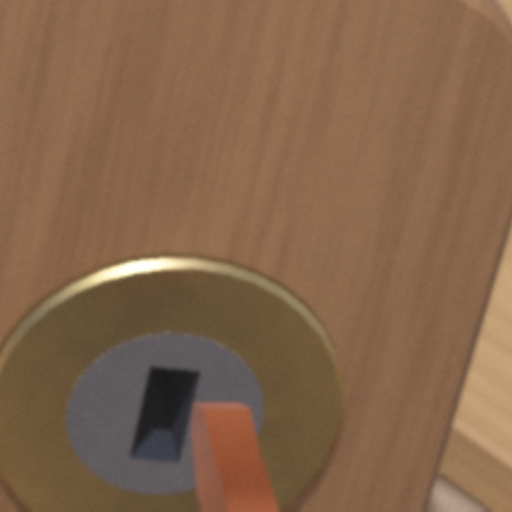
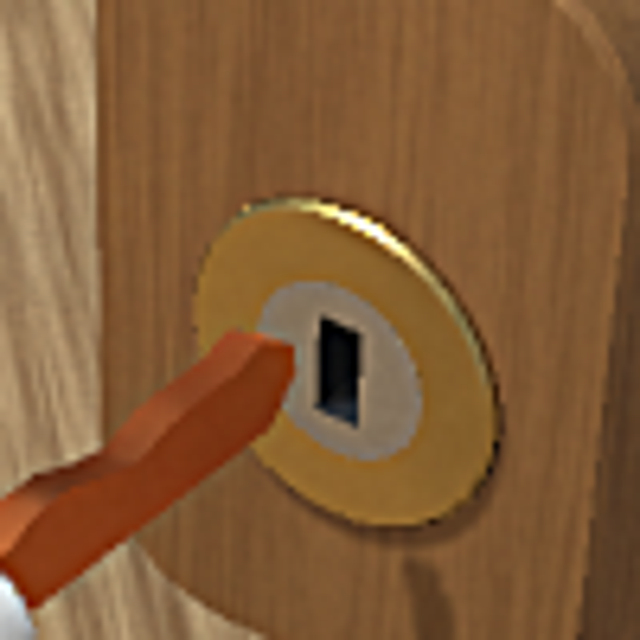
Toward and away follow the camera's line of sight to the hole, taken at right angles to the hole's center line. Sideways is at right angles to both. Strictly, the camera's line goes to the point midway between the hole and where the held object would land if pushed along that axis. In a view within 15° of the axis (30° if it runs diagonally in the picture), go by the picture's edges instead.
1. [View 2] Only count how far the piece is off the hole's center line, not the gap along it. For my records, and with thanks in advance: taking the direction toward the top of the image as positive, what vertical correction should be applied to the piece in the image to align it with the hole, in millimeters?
-3 mm
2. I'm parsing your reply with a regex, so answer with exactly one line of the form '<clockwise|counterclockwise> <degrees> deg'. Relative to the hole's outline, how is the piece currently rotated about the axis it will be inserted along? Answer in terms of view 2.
counterclockwise 7 deg
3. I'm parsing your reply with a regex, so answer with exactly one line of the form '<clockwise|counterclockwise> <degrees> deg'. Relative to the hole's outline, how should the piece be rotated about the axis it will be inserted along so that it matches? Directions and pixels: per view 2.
clockwise 7 deg
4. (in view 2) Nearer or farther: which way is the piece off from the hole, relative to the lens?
Nearer
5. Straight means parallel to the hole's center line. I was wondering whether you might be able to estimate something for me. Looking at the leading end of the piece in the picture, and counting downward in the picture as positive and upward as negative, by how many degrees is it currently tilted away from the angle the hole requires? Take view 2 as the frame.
+2°
